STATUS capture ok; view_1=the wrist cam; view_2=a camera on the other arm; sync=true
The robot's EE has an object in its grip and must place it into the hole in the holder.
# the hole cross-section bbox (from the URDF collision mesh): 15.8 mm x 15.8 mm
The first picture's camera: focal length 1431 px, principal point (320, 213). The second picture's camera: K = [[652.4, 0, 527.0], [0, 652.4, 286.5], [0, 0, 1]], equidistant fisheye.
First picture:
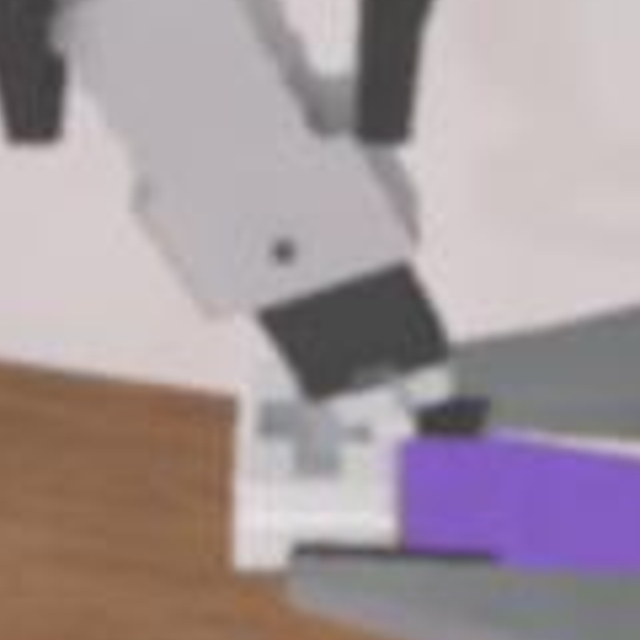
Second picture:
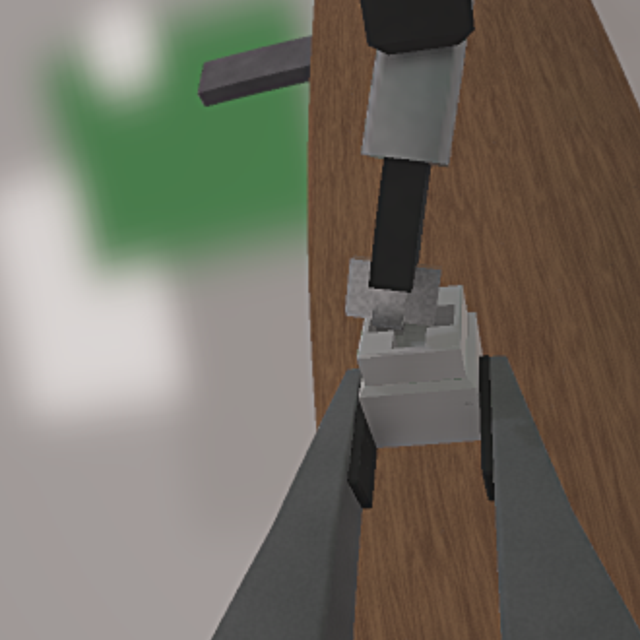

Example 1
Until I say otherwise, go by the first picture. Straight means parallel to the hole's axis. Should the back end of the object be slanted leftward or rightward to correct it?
It should be slanted rightward.
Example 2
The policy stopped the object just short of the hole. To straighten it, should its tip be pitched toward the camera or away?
Its tip should be pitched away from the camera.
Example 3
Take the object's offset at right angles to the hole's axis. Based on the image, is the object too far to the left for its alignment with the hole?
No
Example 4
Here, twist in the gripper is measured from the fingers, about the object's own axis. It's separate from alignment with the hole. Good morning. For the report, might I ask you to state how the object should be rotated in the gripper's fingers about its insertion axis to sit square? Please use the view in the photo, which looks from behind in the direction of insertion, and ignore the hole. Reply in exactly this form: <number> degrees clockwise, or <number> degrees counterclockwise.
4 degrees counterclockwise
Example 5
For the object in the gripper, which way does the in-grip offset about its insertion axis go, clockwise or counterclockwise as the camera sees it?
clockwise
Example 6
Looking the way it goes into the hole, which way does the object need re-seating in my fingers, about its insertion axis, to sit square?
Counterclockwise
